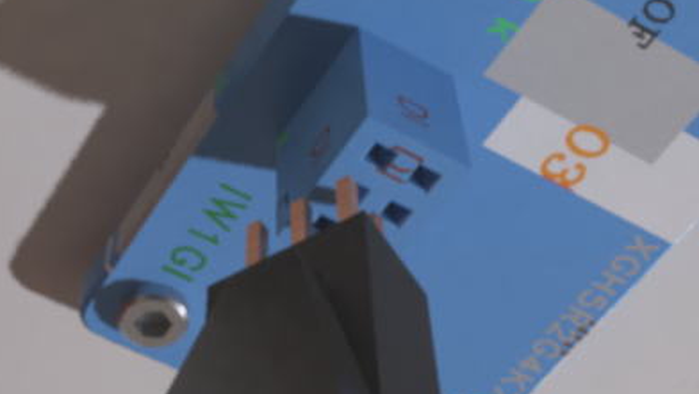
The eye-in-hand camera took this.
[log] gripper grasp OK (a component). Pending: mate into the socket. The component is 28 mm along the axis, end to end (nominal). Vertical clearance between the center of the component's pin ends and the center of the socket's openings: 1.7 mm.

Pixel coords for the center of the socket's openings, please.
(372, 204)

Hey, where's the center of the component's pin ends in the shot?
(314, 223)

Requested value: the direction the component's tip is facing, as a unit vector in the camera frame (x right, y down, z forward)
[0.00, -0.55, 0.83]

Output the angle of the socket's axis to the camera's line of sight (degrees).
37°

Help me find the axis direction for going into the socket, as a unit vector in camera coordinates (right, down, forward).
[0.00, -0.55, 0.83]

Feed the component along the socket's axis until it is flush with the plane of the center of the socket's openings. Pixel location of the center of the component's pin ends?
(314, 208)

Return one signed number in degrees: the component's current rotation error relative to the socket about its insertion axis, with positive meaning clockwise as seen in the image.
27

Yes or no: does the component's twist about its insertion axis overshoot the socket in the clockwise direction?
Yes

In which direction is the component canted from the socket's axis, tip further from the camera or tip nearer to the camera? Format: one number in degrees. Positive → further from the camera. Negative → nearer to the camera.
0

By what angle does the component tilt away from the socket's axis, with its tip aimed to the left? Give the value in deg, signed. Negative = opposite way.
0

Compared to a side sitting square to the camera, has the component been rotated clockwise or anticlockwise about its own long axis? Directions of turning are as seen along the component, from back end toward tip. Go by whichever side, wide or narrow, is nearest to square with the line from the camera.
anticlockwise
